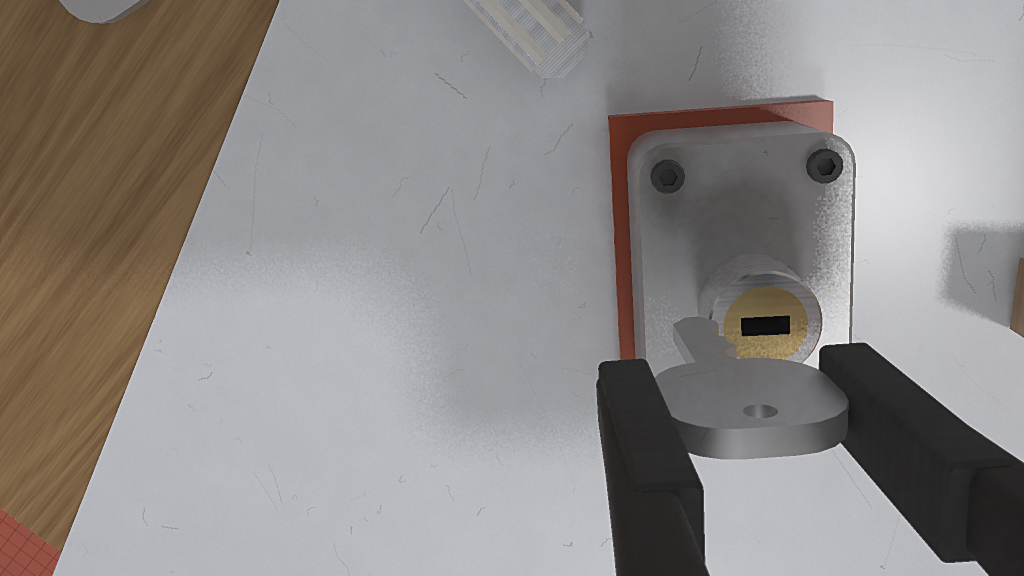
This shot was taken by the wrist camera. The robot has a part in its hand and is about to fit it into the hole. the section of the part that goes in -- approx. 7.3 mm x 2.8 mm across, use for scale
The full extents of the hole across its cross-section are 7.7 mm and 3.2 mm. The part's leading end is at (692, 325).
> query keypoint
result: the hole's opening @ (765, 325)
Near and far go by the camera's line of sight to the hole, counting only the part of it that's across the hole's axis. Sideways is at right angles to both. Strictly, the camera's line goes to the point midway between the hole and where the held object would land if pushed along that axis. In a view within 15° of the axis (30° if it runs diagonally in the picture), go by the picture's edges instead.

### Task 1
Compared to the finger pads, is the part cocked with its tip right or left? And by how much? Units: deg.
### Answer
0°
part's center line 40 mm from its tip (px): (761, 427)
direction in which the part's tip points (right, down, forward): [0.00, -0.26, 0.97]

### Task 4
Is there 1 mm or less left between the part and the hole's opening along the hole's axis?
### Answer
yes
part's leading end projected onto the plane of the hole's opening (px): (692, 324)
